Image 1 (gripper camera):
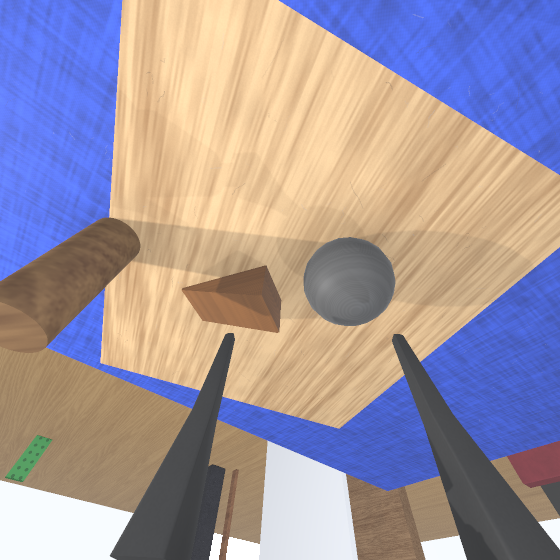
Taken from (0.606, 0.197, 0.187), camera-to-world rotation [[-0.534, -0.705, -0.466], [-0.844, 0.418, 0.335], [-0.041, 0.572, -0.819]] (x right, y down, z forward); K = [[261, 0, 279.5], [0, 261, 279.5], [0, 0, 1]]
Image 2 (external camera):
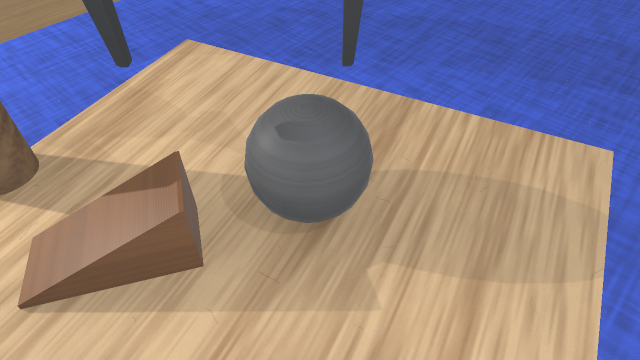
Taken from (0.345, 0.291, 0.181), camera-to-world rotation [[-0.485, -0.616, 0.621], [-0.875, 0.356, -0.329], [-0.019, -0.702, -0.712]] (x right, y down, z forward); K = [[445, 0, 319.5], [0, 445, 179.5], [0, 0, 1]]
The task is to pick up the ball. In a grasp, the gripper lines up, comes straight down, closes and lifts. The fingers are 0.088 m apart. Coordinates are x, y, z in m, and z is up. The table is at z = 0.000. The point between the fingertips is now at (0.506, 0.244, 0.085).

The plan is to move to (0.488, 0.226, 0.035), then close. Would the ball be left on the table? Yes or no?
No
